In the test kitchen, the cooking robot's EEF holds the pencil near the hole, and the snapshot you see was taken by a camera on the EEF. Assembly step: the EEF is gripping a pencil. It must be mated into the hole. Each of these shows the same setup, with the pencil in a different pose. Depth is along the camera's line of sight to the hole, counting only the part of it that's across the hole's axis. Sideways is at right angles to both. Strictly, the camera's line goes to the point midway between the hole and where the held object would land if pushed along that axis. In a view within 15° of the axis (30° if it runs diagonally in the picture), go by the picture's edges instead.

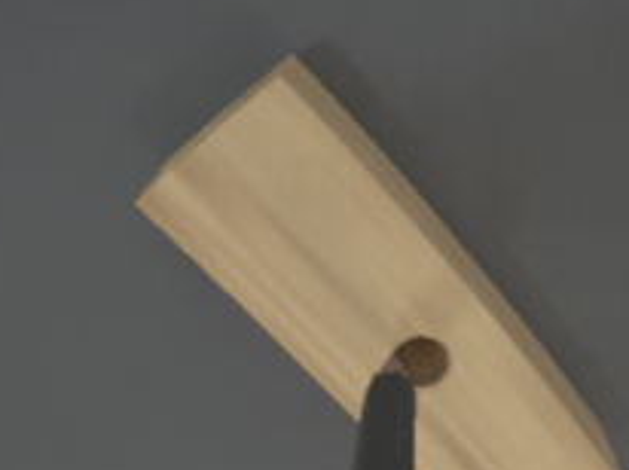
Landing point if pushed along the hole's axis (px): (393, 354)

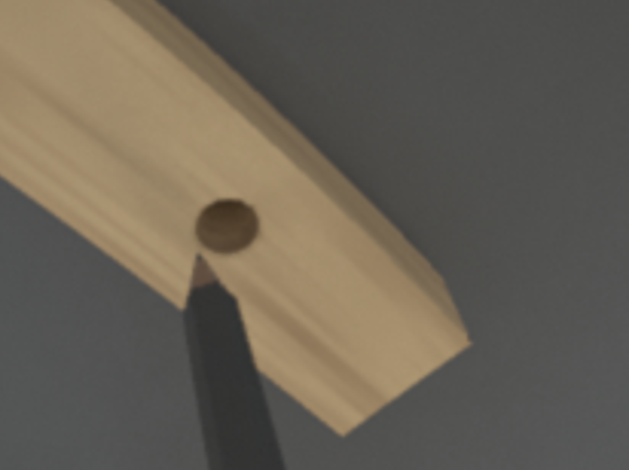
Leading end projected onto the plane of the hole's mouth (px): (198, 253)

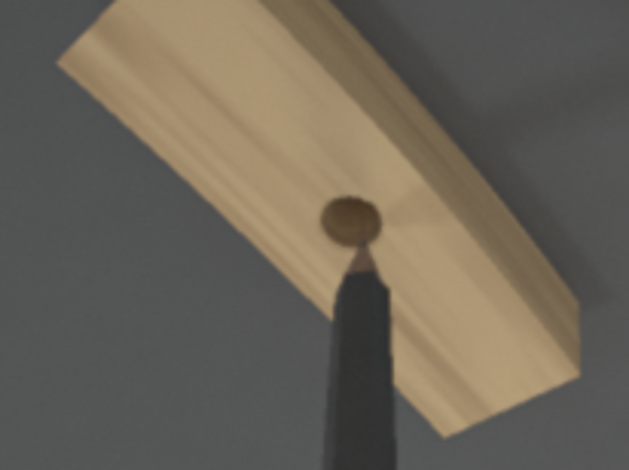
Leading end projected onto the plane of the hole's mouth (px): (367, 227)

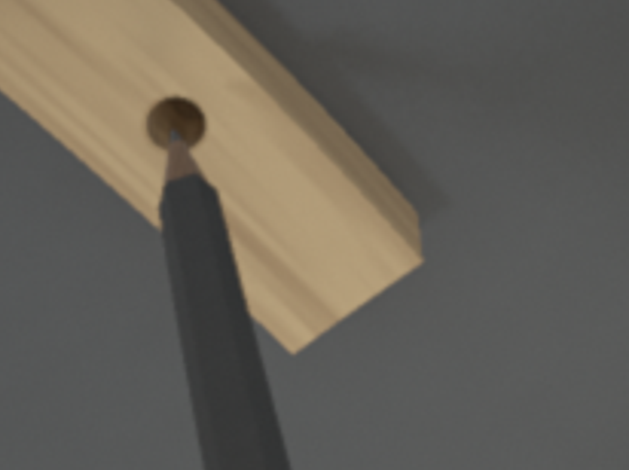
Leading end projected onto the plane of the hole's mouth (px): (196, 100)

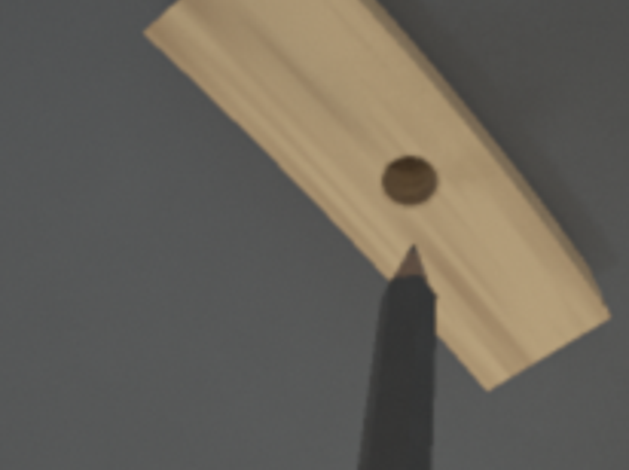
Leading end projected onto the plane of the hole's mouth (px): (408, 192)

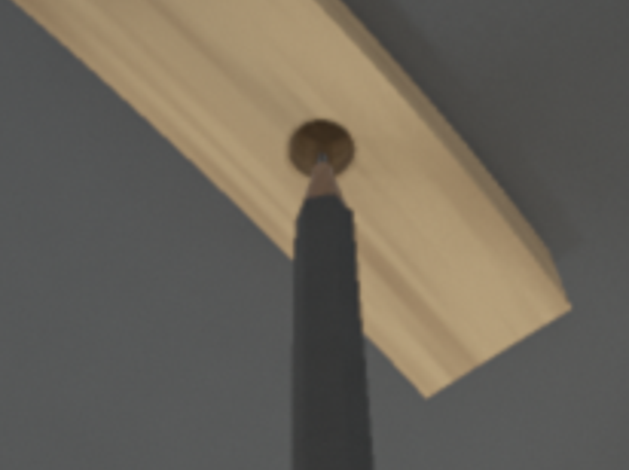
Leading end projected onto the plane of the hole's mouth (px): (323, 150)
